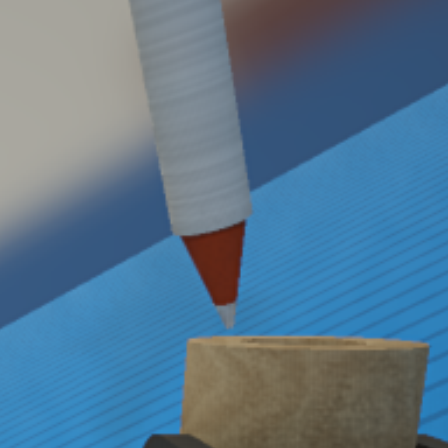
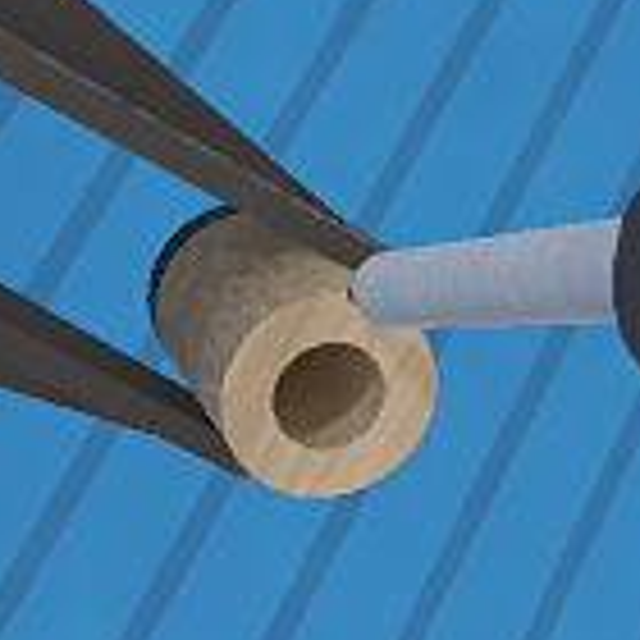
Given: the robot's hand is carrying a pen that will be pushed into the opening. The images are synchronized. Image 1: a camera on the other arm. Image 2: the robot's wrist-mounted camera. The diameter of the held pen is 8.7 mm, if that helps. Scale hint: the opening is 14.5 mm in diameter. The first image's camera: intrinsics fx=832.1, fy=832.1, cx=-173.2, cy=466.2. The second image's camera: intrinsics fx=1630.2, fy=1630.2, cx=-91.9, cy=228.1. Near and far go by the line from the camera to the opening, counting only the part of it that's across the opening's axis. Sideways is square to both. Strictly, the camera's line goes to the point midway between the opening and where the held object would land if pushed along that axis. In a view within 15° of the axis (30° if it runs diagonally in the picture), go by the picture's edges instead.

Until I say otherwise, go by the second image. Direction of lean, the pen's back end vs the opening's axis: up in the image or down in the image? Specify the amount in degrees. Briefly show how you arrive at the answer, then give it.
Leading end at [347, 294]
50 mm back along its center line: [547, 276]
If it were straight, that would be at [536, 475]
The difference has a component of 186.2 px up in the image
At about 10.26 px/mm, that's 186.2 / 10.26 = 18.1 mm
Its back end leans asin(18.1 / 50) = 21° that way, so its leading end points down in the image
Answer: 21° up
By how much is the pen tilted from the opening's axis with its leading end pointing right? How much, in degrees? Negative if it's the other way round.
-1
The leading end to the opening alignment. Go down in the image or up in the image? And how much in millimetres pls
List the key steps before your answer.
Leading end at [347, 294], opening at [329, 396]
Gap along the axis ≈ 2.4 mm
Pushed straight in, it lands at [340, 287]
Its miss has a component of 109.0 px up in the image
Scale that way ≈ 7.58 px/mm
Offset = 109.0 / 7.58 = 14.4 mm
Answer: 14.4 mm down
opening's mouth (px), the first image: [301, 341]
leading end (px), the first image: [229, 327]
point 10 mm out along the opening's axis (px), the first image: [310, 263]
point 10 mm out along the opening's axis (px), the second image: [357, 429]
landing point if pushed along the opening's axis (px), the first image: [227, 346]
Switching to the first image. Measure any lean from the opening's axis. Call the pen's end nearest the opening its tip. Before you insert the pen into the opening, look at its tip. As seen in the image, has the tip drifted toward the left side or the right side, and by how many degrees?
The right side, 12 degrees
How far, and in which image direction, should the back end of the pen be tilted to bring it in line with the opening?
12° to the right
